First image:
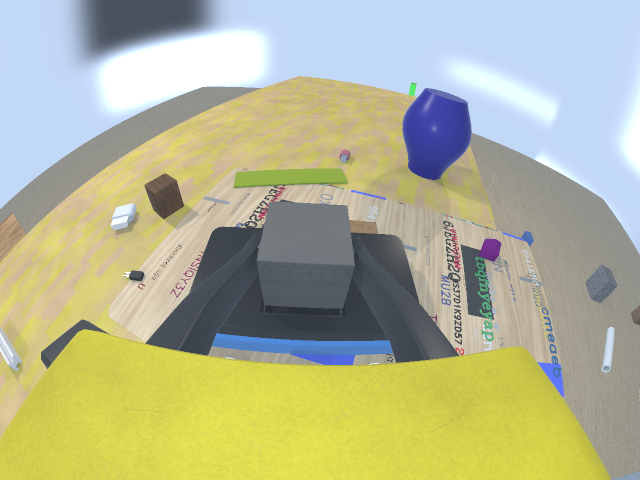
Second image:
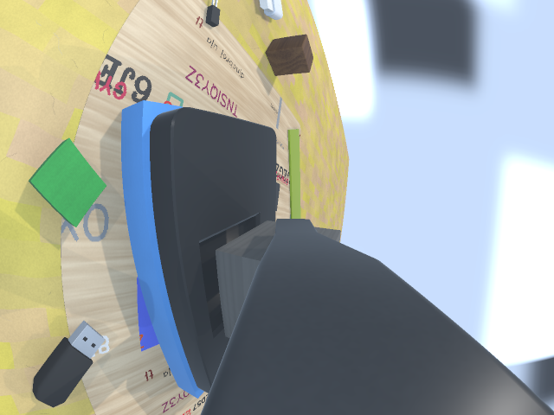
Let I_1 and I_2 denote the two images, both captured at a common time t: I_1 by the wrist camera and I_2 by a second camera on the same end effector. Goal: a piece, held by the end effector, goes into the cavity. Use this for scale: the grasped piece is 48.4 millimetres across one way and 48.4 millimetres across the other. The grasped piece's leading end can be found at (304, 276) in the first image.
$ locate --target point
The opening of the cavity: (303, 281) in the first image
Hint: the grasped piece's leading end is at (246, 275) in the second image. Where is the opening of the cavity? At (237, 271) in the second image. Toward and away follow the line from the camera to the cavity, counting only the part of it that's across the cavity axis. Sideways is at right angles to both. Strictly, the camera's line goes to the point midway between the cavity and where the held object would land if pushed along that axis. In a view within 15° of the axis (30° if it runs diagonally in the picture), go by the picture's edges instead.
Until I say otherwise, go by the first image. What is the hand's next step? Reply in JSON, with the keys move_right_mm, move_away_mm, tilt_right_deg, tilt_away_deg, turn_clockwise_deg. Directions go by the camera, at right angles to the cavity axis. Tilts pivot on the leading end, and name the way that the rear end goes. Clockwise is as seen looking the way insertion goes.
{"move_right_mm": -0.5, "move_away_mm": 0.6, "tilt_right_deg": 0, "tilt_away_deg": 0, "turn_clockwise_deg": 0}
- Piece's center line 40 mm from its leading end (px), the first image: (307, 233)
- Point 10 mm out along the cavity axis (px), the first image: (304, 272)
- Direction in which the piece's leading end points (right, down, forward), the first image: [-0.07, 0.70, 0.71]
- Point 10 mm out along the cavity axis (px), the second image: (253, 276)
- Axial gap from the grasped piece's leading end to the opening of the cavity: 6.0 mm
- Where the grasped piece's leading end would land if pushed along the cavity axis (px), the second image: (237, 273)
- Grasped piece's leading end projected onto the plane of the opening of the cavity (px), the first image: (304, 281)
